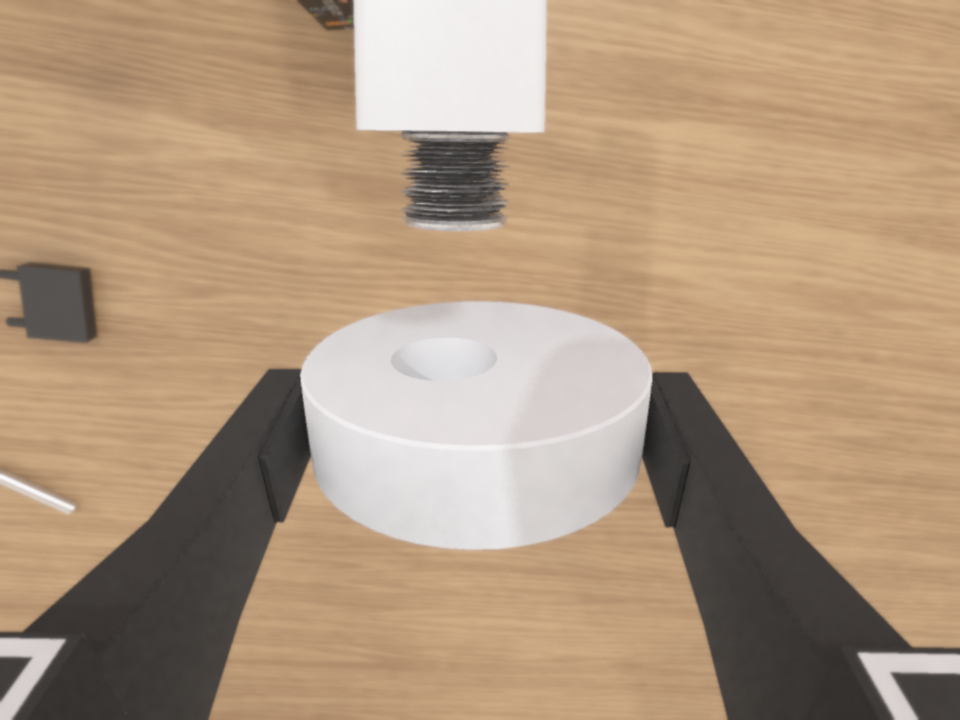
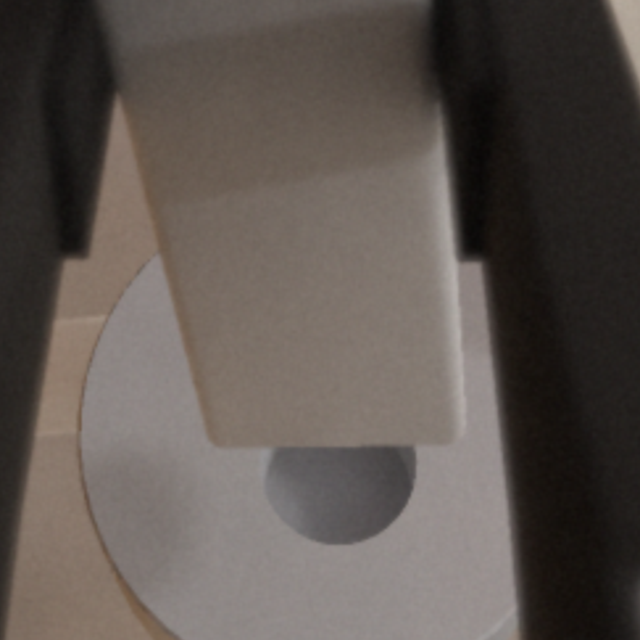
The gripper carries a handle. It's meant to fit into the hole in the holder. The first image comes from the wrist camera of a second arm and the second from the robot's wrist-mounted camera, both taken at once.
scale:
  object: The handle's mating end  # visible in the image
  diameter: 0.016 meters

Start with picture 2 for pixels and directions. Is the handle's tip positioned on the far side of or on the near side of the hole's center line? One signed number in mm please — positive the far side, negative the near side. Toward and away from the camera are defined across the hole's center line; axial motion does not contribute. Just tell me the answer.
2.2
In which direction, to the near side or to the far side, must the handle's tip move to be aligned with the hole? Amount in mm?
2.2 mm to the near side
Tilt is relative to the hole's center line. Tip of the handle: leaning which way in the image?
Right
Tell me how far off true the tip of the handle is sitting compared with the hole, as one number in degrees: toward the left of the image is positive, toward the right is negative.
-4°
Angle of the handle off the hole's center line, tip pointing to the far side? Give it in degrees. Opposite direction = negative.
-1
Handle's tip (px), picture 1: (455, 223)
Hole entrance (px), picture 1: (444, 357)
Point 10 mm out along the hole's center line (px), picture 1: (442, 299)
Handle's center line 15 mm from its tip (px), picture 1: (455, 114)
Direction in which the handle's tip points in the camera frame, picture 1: [-0.01, 0.94, 0.35]
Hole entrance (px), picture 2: (337, 461)
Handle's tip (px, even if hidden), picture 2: (342, 369)
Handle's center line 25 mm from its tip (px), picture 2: (325, 263)
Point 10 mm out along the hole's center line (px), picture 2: (337, 431)
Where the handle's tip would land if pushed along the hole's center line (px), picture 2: (342, 440)
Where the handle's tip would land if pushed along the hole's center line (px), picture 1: (457, 359)
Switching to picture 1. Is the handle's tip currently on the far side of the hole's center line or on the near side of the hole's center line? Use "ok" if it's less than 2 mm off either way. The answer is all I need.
ok
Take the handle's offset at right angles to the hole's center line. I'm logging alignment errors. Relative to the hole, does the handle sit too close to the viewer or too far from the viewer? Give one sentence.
It sits too close to the viewer.
